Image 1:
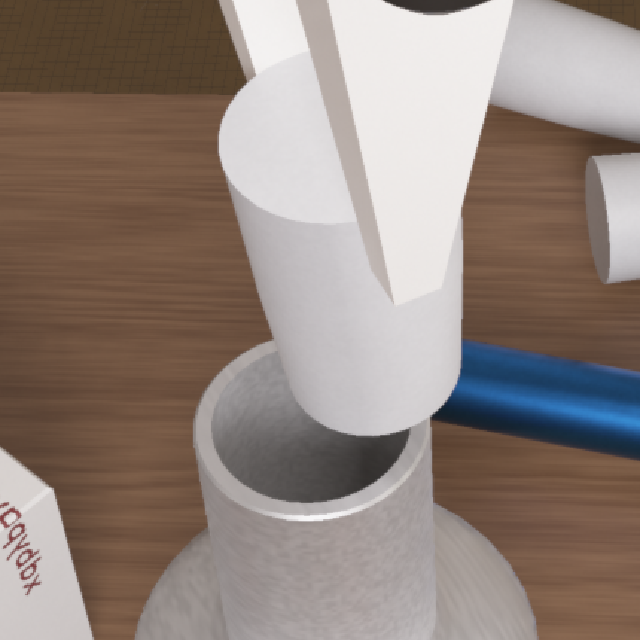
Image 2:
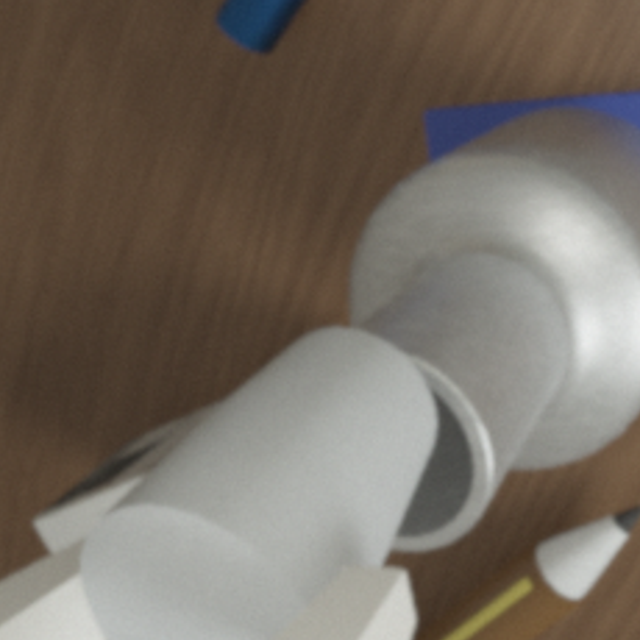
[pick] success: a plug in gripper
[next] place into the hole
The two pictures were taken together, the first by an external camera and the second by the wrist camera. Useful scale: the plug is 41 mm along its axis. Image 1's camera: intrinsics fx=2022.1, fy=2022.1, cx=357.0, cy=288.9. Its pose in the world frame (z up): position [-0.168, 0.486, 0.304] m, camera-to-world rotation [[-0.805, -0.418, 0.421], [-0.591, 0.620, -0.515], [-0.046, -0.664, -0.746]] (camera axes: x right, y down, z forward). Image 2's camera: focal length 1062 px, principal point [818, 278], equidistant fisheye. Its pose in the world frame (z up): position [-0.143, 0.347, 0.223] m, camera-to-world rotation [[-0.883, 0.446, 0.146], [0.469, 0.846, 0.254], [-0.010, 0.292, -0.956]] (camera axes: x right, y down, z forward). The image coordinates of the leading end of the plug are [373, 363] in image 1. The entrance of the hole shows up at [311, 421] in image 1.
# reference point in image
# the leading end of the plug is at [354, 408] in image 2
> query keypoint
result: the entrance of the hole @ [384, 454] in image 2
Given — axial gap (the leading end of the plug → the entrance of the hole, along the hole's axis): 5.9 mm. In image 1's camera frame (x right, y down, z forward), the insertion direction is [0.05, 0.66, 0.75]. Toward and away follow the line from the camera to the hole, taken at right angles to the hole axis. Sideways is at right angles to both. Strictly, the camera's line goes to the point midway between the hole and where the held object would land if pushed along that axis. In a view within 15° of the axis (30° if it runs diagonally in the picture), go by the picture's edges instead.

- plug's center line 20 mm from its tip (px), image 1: [357, 259]
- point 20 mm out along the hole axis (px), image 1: [300, 313]
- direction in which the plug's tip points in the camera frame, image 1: [0.10, 0.62, 0.78]
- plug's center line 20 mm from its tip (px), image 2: [287, 498]
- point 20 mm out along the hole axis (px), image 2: [320, 532]
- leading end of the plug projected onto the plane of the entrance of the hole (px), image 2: [372, 389]
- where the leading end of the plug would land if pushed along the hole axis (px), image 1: [375, 393]
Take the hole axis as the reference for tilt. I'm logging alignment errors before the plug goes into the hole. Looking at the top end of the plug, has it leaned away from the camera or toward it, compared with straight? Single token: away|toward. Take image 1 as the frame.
toward
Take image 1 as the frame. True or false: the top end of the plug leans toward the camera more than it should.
True
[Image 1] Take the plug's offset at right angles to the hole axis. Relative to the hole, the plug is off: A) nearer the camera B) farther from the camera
B
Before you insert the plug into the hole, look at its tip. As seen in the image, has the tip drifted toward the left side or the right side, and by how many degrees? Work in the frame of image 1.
The right side, 3 degrees
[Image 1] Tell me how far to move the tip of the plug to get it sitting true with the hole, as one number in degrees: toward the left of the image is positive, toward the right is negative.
3°
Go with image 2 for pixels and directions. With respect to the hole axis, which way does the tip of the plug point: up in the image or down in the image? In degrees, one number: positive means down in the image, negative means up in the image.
-4
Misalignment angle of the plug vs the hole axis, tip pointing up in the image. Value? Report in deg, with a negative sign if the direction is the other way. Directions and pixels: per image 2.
4
